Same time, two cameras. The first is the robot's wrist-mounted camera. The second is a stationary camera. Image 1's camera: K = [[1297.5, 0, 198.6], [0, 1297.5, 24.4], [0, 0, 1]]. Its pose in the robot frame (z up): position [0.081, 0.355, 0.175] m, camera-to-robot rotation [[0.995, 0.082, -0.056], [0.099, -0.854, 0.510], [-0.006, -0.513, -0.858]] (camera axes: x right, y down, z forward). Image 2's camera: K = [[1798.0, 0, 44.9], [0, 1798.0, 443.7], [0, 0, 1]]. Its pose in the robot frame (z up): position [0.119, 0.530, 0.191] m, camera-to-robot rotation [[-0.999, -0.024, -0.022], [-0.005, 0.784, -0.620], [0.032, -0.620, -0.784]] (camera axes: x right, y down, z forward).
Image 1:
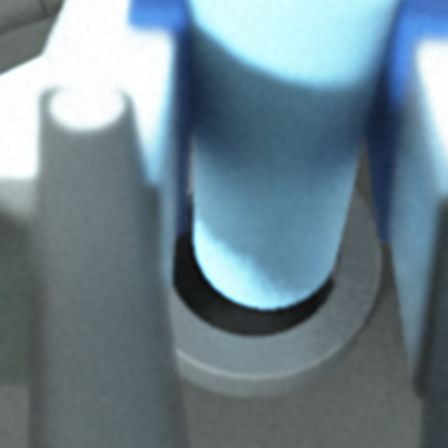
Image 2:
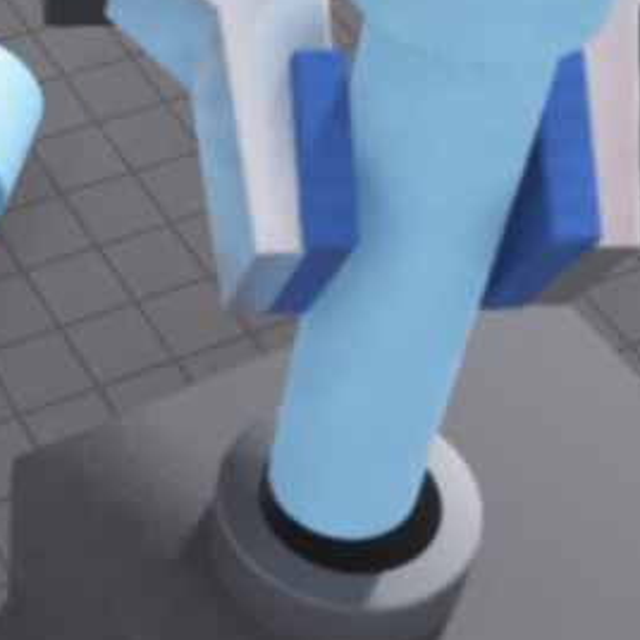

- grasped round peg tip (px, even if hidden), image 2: [340, 488]

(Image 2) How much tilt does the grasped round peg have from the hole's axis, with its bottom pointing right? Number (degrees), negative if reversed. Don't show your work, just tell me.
0
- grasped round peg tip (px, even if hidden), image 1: [265, 244]
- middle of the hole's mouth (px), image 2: [350, 498]
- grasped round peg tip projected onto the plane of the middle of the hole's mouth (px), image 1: [265, 250]
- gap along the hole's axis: 2 mm
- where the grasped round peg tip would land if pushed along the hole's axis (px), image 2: [337, 498]
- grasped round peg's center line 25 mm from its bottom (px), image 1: [275, 152]
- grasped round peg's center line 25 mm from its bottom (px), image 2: [380, 338]
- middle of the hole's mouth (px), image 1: [252, 250]
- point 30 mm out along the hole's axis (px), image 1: [261, 138]
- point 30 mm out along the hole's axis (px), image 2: [400, 316]
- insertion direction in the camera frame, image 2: [-0.03, 0.62, 0.78]

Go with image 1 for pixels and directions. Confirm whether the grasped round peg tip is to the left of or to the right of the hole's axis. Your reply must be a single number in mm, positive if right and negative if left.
1
